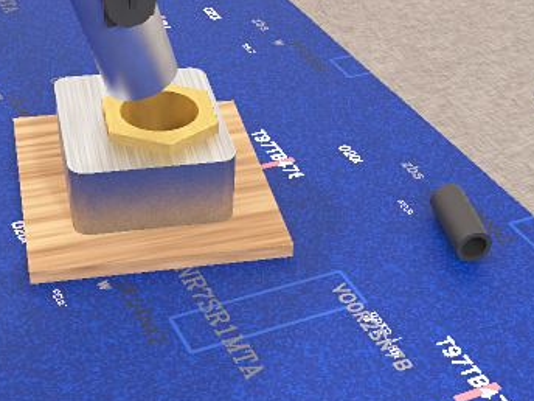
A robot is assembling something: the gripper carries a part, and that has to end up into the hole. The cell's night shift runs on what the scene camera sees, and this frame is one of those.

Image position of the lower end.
(141, 76)
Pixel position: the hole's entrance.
(159, 110)
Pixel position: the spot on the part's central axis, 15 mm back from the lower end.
(132, 51)
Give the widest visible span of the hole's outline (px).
79
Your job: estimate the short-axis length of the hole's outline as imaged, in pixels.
41
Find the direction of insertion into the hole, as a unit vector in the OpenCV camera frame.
[-0.02, 0.71, 0.71]
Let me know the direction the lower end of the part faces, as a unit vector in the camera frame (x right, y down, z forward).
[0.26, 0.59, 0.76]
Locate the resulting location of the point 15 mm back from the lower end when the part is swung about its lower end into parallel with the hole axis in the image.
(140, 48)
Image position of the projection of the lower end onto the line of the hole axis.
(158, 64)
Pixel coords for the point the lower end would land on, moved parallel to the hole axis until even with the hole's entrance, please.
(143, 123)
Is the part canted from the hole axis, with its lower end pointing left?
no
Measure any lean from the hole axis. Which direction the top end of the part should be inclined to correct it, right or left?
It should be inclined to the right.
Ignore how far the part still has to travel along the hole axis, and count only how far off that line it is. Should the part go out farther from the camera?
Yes
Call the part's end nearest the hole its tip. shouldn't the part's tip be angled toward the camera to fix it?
yes
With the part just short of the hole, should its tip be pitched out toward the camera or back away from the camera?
Out toward the camera
